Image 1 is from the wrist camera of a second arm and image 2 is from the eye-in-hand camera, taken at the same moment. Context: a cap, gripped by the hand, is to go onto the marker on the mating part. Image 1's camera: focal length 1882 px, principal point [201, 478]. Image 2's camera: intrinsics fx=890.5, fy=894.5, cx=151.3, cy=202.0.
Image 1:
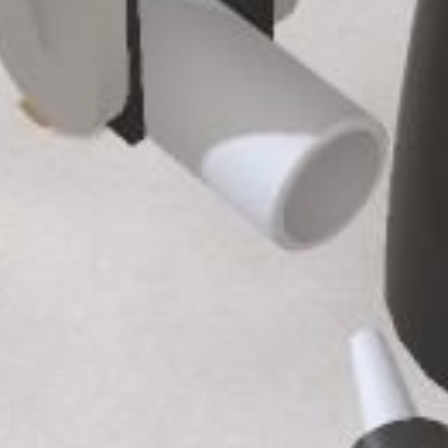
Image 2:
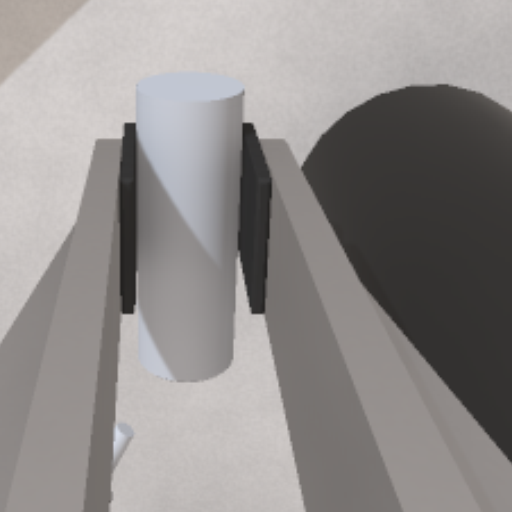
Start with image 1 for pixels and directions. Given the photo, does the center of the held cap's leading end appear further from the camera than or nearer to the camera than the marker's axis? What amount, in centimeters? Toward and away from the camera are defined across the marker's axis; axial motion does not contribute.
0.1 cm nearer
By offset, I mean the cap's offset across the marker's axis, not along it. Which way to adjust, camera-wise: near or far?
Far.
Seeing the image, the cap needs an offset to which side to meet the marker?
The left
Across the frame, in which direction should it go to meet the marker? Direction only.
left
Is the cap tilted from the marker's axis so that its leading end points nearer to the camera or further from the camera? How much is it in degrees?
9° further
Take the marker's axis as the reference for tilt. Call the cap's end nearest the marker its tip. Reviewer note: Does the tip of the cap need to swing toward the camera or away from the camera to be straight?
The tip needs to swing 9° toward the camera.
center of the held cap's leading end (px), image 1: [332, 187]
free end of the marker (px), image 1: [367, 340]
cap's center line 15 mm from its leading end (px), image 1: [209, 89]
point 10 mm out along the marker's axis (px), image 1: [339, 245]
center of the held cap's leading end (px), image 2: [185, 356]
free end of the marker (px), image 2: [125, 429]
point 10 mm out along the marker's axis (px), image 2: [163, 376]
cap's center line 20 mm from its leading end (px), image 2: [187, 216]
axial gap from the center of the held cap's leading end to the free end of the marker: 1.5 cm
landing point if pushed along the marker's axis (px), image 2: [128, 437]
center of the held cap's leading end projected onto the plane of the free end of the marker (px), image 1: [374, 326]
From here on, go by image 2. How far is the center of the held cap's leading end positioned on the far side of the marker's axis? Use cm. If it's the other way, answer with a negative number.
-0.1
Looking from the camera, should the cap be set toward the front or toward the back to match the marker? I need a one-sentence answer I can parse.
It should be set toward the back.
